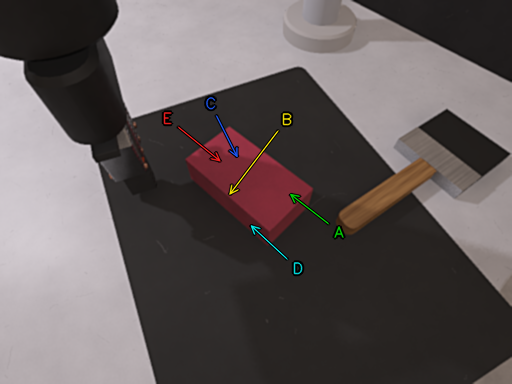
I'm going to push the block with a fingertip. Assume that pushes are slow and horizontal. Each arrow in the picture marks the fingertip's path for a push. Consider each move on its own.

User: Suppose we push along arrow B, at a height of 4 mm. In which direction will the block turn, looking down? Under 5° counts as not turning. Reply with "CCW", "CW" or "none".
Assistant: CCW

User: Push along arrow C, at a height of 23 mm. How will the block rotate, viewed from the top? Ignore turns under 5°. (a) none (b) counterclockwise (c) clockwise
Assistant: a

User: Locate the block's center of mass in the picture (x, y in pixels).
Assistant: (247, 183)

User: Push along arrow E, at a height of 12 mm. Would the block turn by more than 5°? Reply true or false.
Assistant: false
